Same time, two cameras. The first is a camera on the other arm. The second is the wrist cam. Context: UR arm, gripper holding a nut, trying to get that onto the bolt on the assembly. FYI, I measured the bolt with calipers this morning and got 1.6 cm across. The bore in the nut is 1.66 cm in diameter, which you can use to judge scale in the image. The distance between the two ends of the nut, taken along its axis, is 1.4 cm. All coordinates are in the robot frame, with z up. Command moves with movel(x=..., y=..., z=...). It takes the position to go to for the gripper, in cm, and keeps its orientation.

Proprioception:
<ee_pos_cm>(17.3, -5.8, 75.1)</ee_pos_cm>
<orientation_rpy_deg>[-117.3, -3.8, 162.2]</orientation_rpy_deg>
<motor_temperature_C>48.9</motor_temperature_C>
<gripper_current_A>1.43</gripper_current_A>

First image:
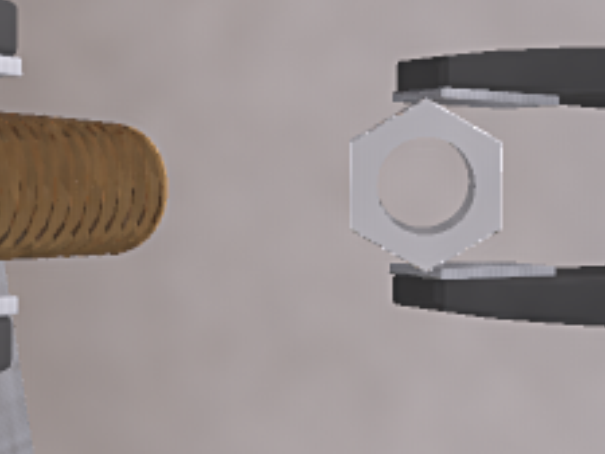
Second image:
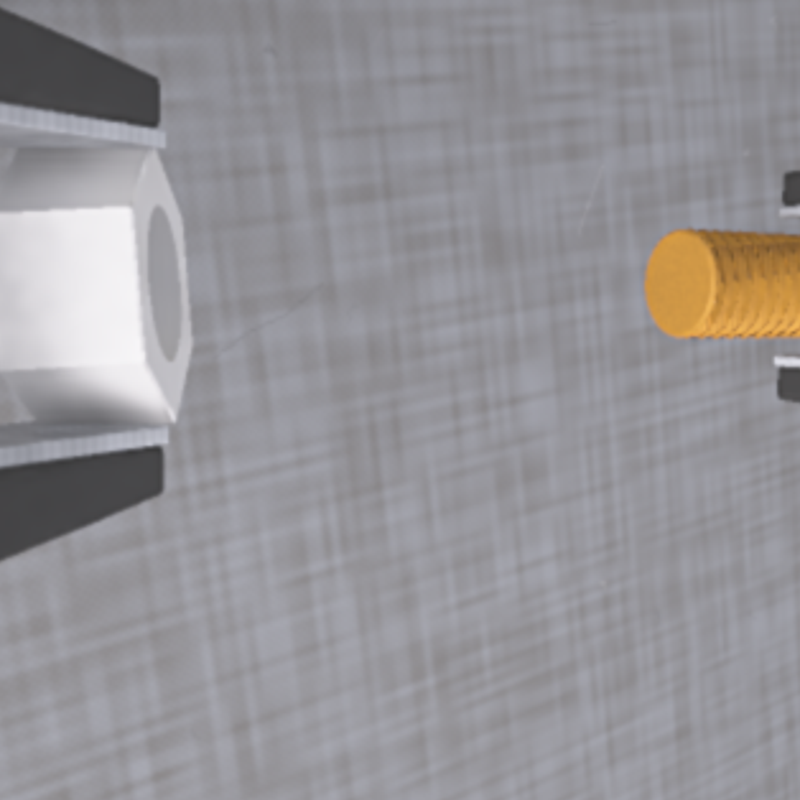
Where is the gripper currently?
(17.3, -5.8, 75.1)
